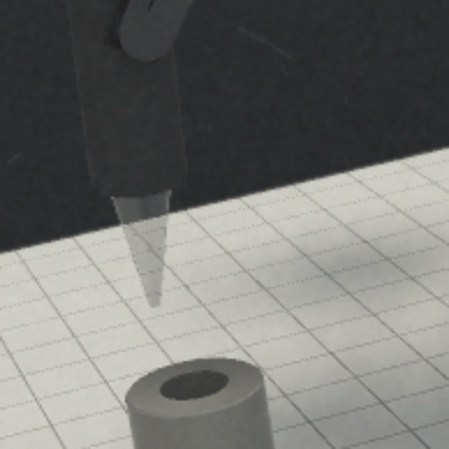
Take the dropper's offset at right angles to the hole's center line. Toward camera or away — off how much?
34 mm away from the camera.

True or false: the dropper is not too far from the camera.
False

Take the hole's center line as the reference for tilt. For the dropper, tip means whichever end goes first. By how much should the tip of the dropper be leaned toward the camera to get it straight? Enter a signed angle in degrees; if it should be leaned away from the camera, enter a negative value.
3°

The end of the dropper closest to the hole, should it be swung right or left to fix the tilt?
It should be swung right.

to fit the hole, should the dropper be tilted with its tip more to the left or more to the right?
right

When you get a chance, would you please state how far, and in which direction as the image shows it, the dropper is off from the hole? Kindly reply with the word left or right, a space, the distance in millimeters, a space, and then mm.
left 4 mm
